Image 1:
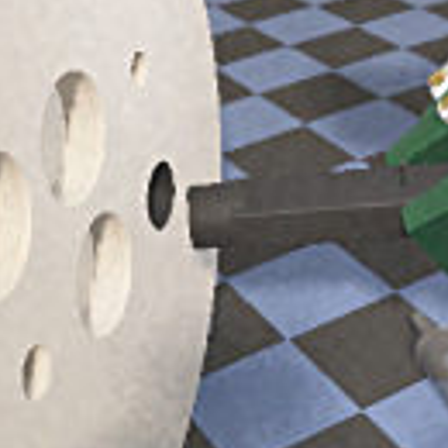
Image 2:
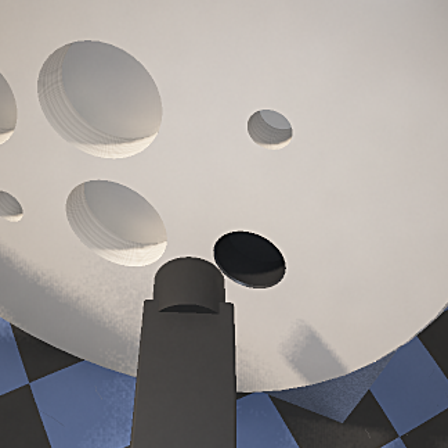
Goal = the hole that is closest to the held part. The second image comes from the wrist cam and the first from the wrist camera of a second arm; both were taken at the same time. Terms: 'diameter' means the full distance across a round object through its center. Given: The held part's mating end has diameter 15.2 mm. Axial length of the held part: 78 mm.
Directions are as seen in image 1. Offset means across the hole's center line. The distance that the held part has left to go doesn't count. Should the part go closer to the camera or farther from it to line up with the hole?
Farther
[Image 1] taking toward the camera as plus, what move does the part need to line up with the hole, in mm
-9.0 mm
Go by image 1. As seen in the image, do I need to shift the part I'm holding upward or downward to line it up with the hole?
upward
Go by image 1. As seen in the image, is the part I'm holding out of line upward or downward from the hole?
downward
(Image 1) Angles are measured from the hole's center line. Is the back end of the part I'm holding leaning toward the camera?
No.
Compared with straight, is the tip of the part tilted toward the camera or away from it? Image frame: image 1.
The tip is tilted 17° toward the camera.
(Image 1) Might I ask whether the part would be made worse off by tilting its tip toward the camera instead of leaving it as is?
Yes
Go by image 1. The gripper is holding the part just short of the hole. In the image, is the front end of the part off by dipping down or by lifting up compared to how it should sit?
down
